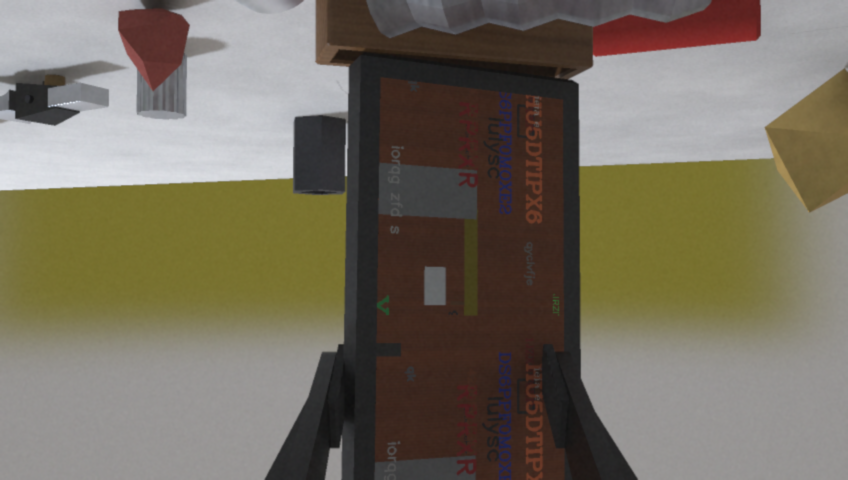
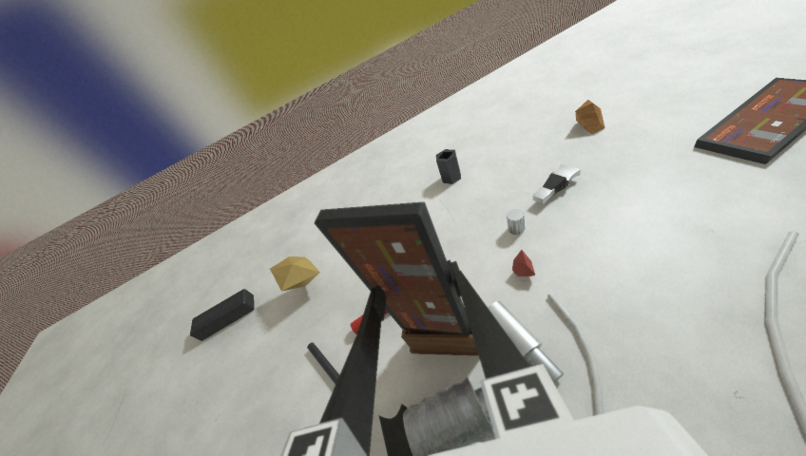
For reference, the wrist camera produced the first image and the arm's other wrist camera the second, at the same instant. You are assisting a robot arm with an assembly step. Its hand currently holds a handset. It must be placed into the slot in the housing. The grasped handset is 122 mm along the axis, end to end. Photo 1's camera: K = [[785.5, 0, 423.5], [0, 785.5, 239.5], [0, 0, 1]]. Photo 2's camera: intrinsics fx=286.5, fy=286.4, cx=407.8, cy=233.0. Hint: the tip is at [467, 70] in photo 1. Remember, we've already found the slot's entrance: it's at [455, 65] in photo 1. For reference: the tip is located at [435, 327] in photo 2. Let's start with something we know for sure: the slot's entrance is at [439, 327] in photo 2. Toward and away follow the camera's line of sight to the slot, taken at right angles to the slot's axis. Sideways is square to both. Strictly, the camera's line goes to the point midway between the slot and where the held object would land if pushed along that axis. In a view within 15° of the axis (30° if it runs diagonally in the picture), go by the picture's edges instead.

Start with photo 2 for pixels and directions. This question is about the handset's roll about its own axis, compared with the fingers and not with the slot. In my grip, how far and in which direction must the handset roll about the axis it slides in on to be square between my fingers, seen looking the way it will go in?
22° counterclockwise
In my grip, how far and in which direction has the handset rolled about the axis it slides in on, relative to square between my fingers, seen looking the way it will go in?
22° clockwise
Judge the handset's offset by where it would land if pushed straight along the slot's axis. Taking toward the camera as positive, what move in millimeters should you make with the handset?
1 mm
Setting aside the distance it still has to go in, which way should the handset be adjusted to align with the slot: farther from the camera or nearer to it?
Nearer
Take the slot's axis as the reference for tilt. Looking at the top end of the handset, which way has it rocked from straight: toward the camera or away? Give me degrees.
Toward the camera, 3°
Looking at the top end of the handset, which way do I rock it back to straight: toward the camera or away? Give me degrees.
Away from the camera, 3°
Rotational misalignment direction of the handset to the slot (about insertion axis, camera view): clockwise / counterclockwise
clockwise
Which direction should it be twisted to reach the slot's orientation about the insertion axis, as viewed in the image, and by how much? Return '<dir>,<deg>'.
counterclockwise,5
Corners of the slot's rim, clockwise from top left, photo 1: [341, 50], [574, 69], [554, 79], [332, 62]
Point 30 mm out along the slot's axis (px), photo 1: [455, 208]
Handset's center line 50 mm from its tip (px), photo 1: [466, 309]
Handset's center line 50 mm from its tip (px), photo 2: [415, 294]
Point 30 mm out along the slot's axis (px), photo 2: [427, 307]
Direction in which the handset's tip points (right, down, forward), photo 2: [0.30, 0.62, 0.72]
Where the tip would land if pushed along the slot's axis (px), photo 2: [435, 327]
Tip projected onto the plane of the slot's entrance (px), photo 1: [467, 66]
